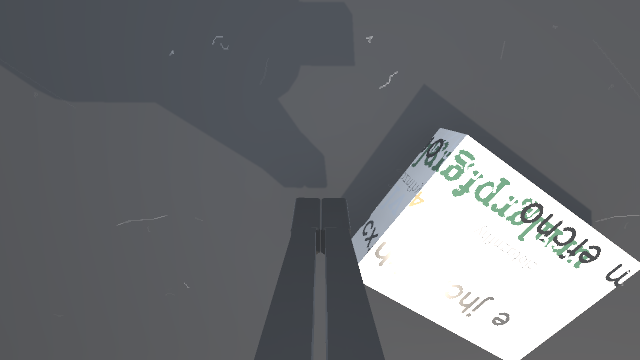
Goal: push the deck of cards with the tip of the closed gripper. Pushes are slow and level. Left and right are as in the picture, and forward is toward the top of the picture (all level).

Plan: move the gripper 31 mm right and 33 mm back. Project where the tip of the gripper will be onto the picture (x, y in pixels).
(392, 278)

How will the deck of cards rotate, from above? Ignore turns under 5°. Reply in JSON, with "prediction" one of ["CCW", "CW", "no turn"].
{"prediction": "CCW"}
